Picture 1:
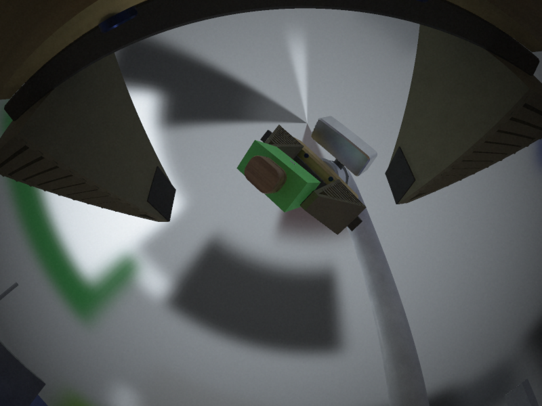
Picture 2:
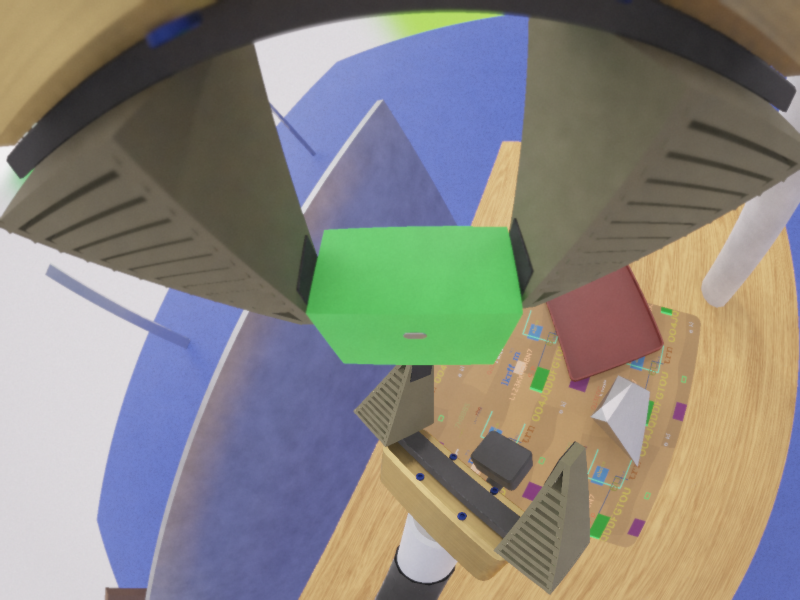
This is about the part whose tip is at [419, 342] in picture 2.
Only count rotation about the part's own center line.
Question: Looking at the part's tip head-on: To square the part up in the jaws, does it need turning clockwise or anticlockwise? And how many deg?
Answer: 5° clockwise

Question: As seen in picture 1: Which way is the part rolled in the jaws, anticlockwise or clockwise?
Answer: anticlockwise

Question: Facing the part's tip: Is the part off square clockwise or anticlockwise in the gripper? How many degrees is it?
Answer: 5° anticlockwise

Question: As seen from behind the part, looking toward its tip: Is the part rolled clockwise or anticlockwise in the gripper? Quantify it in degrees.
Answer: 5° clockwise
